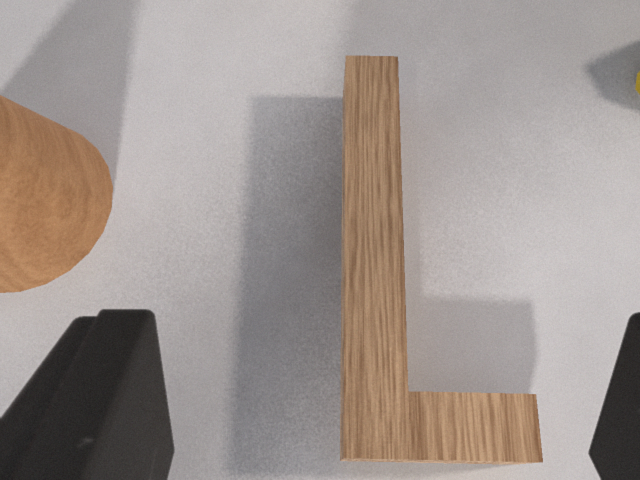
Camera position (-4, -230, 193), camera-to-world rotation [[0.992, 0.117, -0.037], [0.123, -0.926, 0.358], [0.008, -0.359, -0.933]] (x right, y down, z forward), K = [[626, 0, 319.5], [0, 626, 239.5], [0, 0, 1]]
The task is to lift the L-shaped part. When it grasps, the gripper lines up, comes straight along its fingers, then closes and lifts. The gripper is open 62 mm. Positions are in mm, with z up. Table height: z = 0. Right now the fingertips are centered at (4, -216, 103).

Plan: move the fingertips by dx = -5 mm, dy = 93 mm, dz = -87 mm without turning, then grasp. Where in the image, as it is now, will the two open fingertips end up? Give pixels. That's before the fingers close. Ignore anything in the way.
(270, 133) and (461, 135)

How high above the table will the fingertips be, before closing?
16 mm

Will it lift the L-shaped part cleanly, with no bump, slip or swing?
Yes.
